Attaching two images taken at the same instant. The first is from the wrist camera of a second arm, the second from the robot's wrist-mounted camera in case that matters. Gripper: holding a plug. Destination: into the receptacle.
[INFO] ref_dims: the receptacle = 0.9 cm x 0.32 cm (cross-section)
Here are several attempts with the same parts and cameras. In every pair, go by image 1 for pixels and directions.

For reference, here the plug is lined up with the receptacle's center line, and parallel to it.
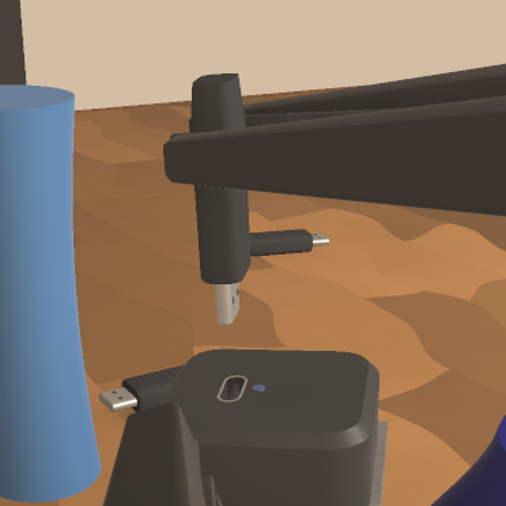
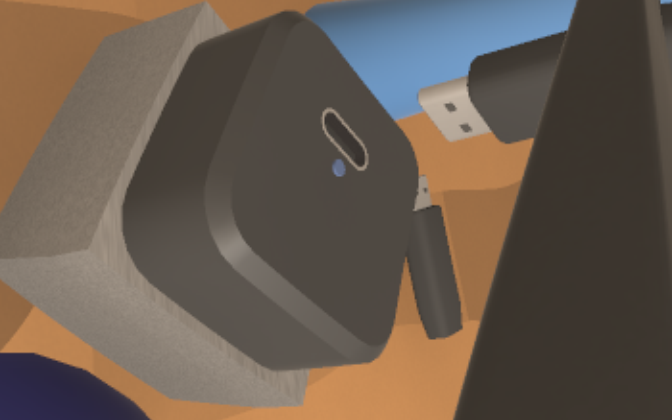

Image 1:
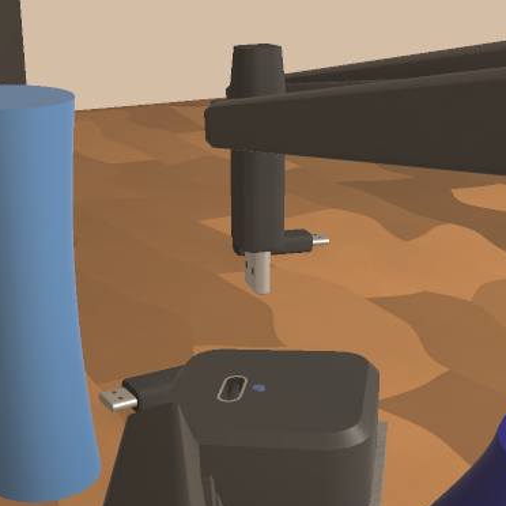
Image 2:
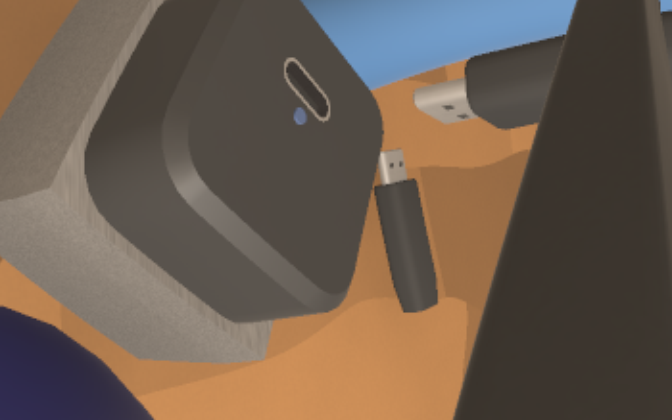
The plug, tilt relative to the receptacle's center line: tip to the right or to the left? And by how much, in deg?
left, 2 deg
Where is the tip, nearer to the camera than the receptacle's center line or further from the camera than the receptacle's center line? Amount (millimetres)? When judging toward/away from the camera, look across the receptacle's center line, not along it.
further, 4 mm
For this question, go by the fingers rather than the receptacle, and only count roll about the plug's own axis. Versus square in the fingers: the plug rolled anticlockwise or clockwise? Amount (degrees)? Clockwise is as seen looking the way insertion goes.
anticlockwise, 25 deg

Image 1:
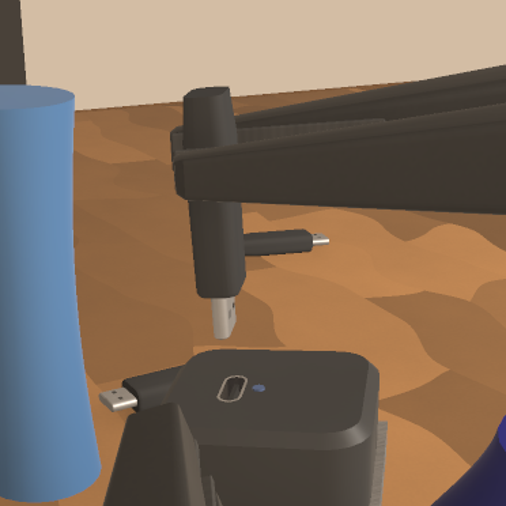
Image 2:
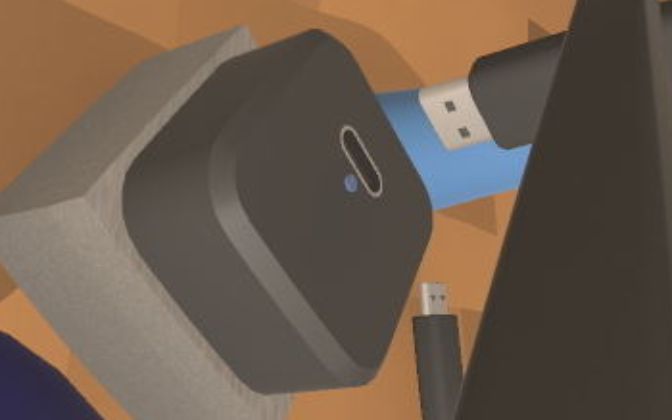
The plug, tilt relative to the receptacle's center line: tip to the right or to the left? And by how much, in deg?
right, 1 deg
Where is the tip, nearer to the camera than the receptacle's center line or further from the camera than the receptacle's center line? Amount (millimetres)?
nearer, 3 mm
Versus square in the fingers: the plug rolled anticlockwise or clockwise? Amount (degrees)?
clockwise, 14 deg
